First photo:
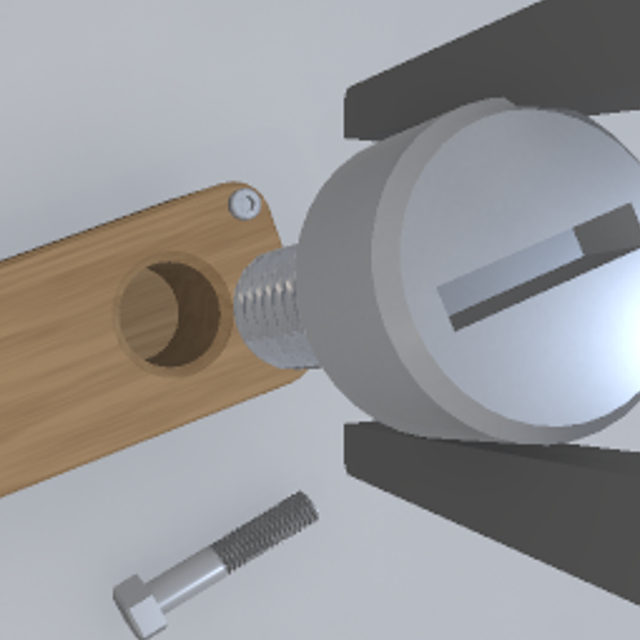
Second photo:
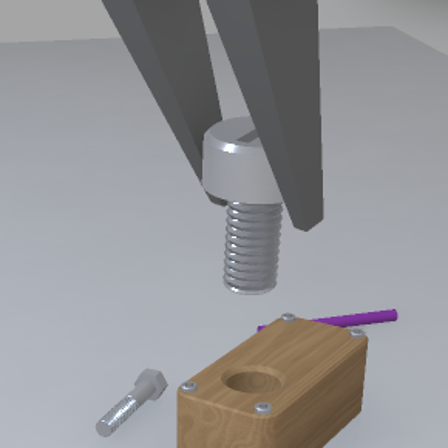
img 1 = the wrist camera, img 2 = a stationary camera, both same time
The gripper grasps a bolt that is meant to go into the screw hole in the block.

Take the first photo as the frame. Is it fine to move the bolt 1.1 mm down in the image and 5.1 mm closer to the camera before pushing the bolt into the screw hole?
Not yet. Tilt the bolt's back end 5 degrees down in the image and 2 degrees closer to the camera, pivoting on its tip. Then make that move, and push it straight in.
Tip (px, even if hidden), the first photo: [287, 309]
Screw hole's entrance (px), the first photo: [173, 314]
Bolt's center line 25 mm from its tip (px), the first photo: [374, 294]
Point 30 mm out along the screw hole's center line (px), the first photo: [231, 315]
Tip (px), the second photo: [249, 284]
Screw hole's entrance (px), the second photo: [253, 378]
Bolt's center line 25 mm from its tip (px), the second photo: [253, 220]
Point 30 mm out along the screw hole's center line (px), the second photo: [256, 307]
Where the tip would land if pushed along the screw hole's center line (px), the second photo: [245, 383]
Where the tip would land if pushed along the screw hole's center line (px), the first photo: [197, 309]
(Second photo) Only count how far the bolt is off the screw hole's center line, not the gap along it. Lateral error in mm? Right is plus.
-3.1 mm
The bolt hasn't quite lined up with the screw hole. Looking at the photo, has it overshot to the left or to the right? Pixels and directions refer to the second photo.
It has overshot to the left.
